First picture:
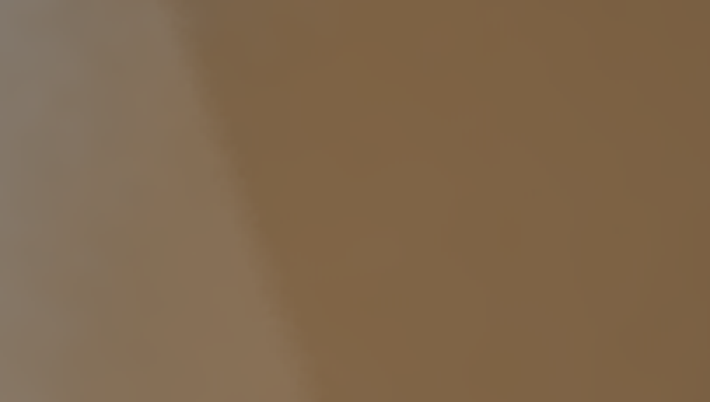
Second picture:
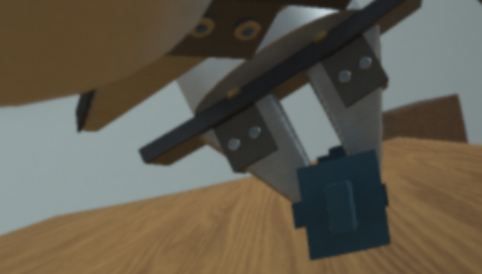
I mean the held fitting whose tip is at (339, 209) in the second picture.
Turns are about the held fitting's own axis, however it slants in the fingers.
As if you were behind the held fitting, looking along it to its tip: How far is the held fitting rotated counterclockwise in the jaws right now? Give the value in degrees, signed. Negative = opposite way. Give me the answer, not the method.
+15.8

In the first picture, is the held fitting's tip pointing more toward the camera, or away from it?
Away
